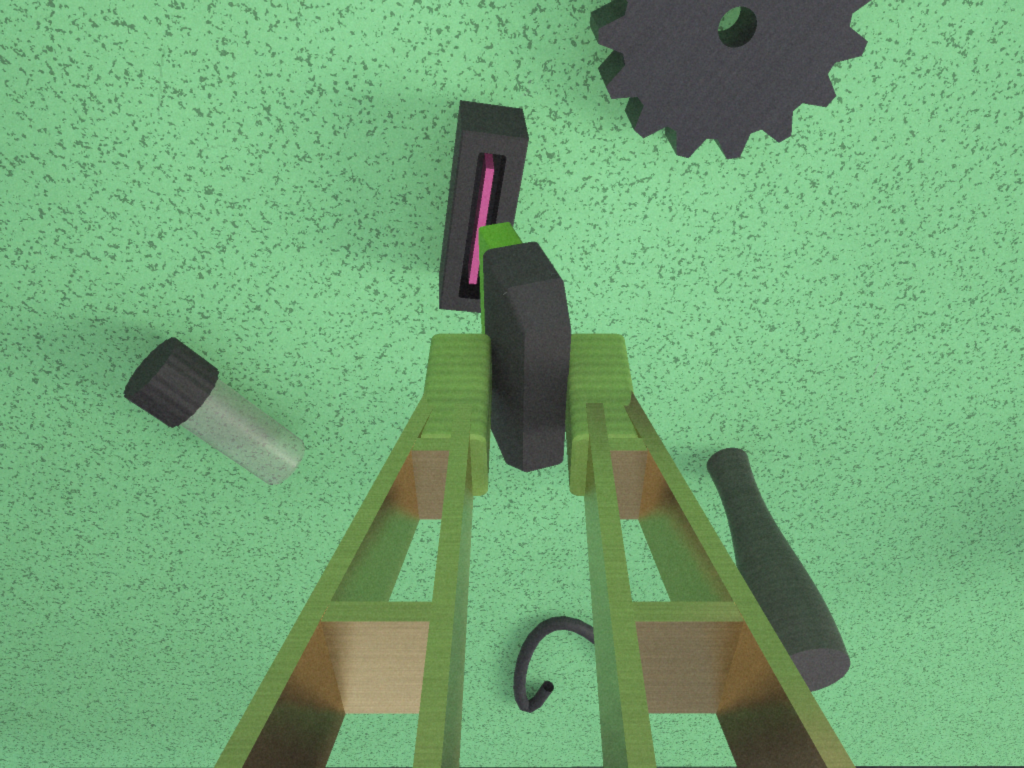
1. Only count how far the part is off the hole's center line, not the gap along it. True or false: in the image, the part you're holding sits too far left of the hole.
False
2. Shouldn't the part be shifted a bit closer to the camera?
No
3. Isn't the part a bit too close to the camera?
Yes
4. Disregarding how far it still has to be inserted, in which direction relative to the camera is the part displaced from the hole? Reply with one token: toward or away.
toward
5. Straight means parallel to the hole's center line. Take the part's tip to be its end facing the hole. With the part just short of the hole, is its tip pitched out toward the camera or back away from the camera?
Out toward the camera
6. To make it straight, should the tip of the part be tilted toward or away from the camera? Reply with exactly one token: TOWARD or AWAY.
AWAY
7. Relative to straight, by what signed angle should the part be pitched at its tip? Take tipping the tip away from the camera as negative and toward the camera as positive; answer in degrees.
-2.6°
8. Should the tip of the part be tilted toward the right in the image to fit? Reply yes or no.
yes
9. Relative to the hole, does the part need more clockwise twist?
Yes.
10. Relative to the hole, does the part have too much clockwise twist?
No.
